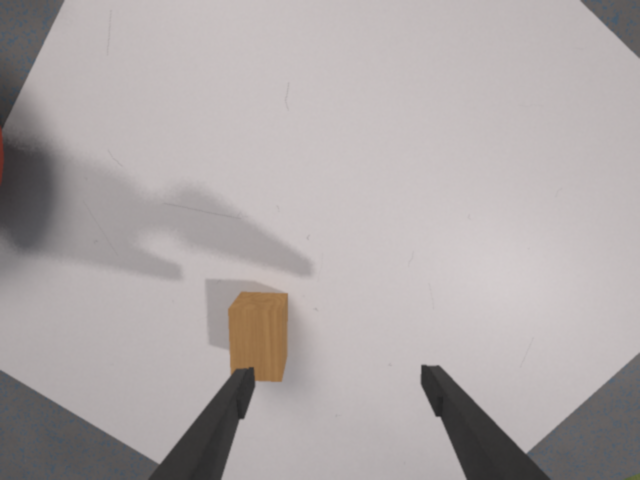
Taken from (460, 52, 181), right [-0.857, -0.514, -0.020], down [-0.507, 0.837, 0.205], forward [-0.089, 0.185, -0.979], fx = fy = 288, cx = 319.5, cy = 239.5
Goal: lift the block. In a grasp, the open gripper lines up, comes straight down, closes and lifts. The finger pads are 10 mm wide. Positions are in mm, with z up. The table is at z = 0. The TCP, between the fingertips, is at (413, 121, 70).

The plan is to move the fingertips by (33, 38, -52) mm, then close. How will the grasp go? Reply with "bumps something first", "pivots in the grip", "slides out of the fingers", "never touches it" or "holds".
holds

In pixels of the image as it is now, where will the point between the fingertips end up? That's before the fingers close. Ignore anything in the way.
(256, 340)

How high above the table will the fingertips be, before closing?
18 mm

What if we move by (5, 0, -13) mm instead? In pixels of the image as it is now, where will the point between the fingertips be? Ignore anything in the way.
(327, 353)

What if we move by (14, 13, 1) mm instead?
(293, 383)

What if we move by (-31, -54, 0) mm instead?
(469, 312)

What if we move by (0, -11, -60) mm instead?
(342, 299)

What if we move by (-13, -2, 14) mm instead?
(370, 410)

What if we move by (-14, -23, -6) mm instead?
(389, 342)

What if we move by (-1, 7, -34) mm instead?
(329, 344)

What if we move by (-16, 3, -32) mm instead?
(357, 353)
